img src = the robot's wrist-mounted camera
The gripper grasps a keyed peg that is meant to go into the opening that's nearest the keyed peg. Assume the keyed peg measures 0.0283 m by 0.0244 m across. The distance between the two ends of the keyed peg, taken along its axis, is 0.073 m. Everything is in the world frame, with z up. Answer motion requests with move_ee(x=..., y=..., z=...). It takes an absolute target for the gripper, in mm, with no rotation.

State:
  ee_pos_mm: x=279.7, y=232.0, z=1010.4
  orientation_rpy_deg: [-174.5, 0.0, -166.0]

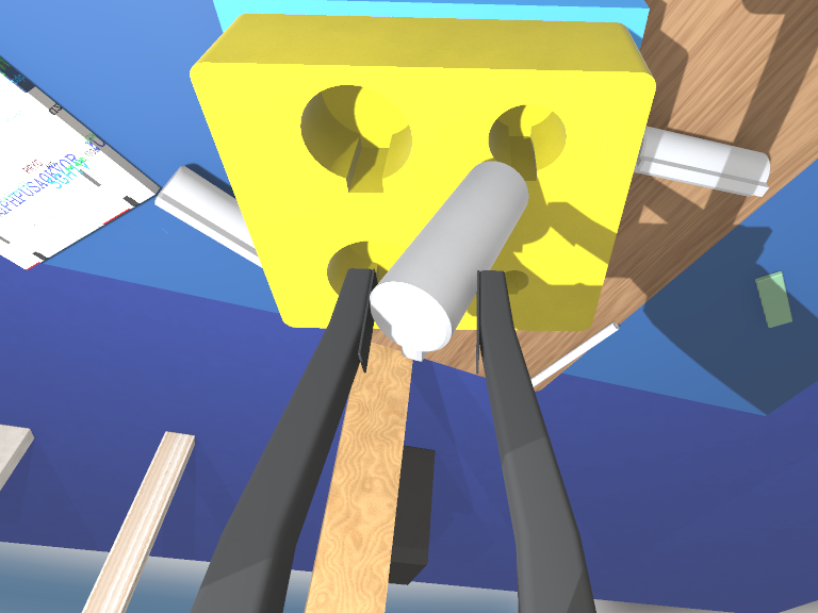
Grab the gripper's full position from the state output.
x=279.7, y=232.0, z=1010.4
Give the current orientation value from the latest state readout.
[-174.5, 0.0, -166.0]
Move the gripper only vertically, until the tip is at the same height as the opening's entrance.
move_ee(x=279.7, y=232.0, z=1003.9)
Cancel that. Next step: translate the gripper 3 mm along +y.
move_ee(x=279.7, y=235.0, z=1010.4)
